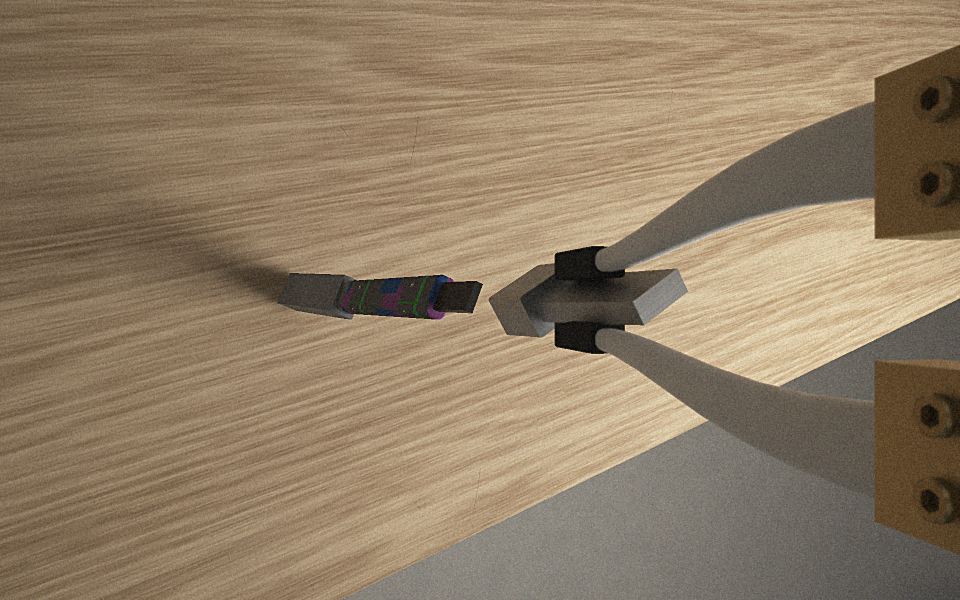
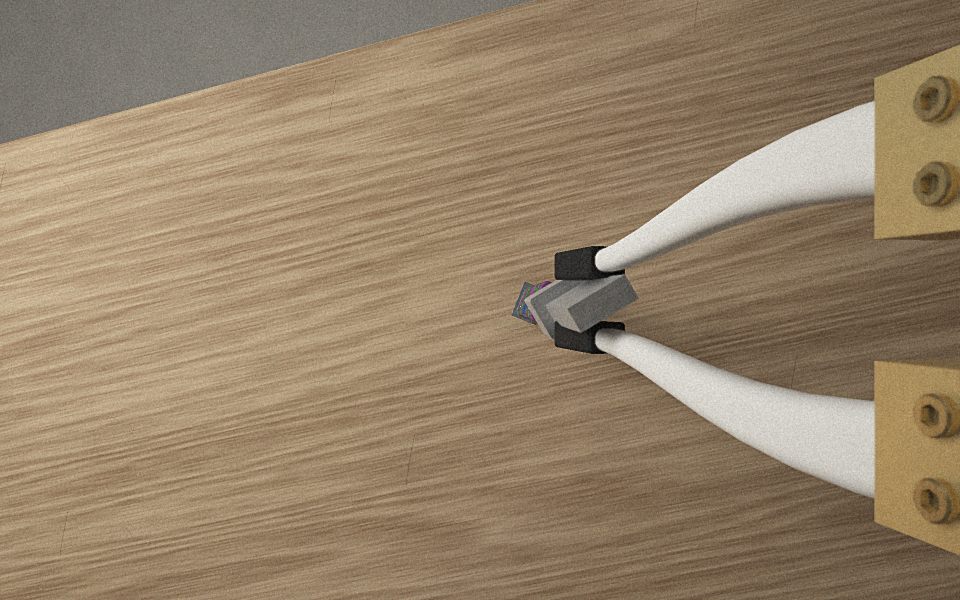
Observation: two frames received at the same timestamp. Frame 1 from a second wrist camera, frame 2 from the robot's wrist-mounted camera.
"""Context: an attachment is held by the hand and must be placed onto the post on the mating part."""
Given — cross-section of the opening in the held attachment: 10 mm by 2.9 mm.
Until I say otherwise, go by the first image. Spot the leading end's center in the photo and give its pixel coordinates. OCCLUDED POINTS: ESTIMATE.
[523, 299]
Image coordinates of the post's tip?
[474, 297]
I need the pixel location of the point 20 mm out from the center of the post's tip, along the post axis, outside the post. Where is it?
[506, 297]
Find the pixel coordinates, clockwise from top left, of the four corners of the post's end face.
[475, 280], [483, 284], [472, 313], [465, 310]
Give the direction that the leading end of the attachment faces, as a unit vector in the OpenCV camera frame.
[-0.44, 0.01, 0.90]
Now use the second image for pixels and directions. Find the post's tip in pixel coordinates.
[552, 302]
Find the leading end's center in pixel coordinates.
[563, 300]
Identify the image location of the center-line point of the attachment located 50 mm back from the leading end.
[598, 303]
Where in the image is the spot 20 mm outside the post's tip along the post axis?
[559, 302]
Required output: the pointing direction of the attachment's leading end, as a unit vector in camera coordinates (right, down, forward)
[-0.02, -0.01, 1.00]
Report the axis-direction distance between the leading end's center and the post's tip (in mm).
29.4 mm
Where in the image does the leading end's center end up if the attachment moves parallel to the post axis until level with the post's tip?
[553, 300]
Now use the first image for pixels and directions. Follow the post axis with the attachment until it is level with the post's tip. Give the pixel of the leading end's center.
[473, 299]
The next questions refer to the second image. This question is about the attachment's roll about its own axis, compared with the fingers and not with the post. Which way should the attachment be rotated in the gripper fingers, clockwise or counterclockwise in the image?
Clockwise
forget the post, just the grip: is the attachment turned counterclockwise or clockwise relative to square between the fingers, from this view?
counterclockwise
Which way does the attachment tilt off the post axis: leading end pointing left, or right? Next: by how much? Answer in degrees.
Left, 2 degrees
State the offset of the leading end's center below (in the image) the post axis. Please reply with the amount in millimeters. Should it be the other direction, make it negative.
-0.7
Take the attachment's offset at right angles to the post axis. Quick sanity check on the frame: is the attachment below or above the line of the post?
Above
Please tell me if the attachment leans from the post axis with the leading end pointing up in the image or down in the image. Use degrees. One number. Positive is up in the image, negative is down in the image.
1
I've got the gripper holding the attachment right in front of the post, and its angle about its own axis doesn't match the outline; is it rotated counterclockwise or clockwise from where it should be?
It's rotated 37° clockwise from where it should be.
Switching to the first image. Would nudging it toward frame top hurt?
No
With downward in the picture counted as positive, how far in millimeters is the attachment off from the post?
+0.7 mm
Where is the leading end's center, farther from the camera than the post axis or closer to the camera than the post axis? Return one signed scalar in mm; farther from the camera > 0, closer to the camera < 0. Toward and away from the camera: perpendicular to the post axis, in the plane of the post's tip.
-0.3
